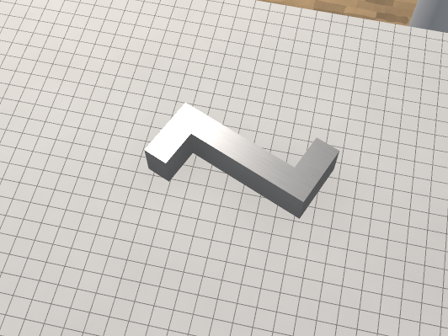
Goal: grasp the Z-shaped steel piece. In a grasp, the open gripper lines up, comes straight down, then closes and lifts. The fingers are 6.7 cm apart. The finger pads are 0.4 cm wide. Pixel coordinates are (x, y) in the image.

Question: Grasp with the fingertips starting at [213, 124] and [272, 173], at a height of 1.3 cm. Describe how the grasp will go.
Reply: A finger hits the Z-shaped steel piece on the way in.
